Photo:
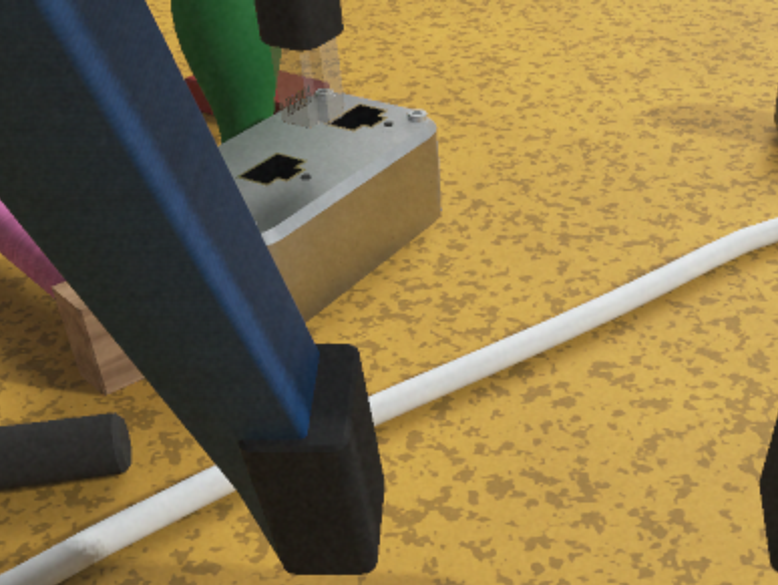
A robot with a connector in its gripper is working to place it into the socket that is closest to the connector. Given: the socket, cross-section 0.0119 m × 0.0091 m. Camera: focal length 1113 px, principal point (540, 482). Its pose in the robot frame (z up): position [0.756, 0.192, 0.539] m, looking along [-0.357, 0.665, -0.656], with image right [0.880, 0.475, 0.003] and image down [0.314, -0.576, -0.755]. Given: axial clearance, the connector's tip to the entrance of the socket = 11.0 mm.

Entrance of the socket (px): (272, 168)
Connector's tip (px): (314, 114)
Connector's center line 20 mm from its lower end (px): (298, 9)
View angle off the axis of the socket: 65°
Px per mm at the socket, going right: 5.1
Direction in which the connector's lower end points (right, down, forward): [0.01, 0.76, 0.65]
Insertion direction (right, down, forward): [0.00, 0.75, 0.66]
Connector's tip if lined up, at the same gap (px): (263, 116)
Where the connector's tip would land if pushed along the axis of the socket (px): (321, 167)
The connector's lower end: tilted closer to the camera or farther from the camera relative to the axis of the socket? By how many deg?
0°
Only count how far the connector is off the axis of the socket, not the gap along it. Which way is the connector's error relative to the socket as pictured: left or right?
Right
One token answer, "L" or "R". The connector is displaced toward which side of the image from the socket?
R
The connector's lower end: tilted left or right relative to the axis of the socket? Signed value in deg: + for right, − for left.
1
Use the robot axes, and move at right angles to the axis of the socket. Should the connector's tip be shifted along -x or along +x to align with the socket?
-x
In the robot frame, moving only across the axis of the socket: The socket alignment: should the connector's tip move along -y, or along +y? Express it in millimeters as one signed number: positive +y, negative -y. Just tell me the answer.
-5.3
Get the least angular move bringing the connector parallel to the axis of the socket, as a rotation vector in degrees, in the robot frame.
[0, 1, 0]
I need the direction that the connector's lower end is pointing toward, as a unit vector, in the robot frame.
[0.01, 0.00, -1.00]
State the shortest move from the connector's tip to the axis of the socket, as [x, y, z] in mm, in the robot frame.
[-8.2, -5.3, 0.0]
